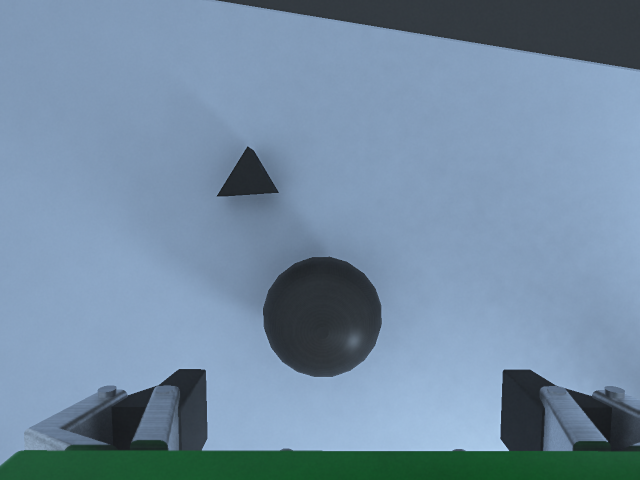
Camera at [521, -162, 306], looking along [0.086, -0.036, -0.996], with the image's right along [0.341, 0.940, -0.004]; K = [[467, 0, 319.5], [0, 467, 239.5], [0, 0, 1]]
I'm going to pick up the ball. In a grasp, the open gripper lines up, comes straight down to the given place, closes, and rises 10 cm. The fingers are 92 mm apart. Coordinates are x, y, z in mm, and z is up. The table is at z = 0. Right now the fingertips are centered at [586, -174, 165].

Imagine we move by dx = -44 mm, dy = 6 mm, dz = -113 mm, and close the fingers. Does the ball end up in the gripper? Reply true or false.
false

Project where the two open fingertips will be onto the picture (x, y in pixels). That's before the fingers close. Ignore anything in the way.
[238, 234] and [408, 234]

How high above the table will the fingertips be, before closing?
53 mm

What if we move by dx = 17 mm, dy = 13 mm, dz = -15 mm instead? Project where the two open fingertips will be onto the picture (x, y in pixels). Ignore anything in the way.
[269, 418] and [535, 418]

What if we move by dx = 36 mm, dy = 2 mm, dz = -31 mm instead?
[264, 452] and [503, 452]

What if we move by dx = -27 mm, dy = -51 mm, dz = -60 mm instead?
[111, 325] and [320, 325]
